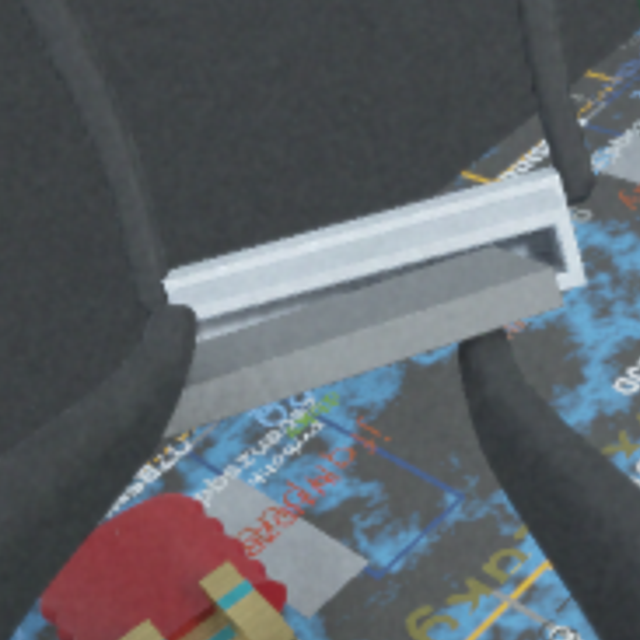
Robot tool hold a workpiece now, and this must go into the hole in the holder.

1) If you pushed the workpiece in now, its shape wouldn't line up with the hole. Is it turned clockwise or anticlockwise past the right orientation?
It's turned anticlockwise past it.
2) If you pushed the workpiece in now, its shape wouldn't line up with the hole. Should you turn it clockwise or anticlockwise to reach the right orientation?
Turn it clockwise.
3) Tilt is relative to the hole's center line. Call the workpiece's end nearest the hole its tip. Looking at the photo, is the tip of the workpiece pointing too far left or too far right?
It's pointing too far left.
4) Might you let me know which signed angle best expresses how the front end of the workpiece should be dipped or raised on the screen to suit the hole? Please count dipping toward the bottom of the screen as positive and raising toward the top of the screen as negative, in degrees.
-9°
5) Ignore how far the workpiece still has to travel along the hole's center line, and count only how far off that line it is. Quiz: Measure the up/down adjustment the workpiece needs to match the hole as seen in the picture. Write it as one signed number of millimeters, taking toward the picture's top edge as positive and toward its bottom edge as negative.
+2 mm
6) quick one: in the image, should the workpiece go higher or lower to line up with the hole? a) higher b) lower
a
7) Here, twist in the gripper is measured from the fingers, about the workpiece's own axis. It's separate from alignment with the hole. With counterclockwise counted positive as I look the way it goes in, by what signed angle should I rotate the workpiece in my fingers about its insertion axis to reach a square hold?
-21°
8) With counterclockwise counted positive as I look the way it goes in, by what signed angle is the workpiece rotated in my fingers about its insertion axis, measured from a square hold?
21°
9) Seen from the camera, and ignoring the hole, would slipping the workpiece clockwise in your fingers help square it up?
Yes
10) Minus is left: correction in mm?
8 mm
